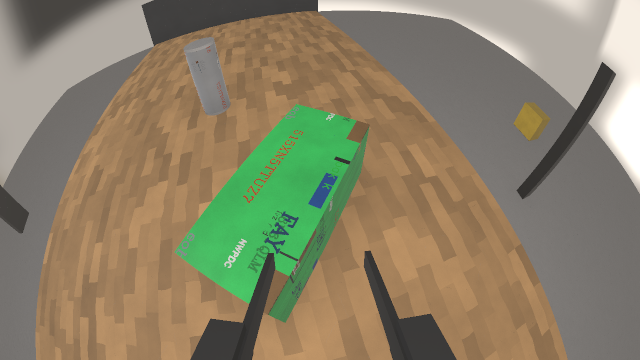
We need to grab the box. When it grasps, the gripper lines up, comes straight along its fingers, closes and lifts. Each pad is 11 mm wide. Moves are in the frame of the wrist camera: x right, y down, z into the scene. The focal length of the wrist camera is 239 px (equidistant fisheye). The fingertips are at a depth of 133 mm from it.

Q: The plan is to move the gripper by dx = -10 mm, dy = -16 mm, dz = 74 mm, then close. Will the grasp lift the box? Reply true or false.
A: false

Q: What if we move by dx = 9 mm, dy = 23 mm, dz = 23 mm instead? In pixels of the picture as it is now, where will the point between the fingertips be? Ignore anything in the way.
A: (332, 279)

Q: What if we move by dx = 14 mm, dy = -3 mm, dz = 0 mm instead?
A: (343, 254)

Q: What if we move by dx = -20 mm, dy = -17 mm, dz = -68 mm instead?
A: (251, 277)
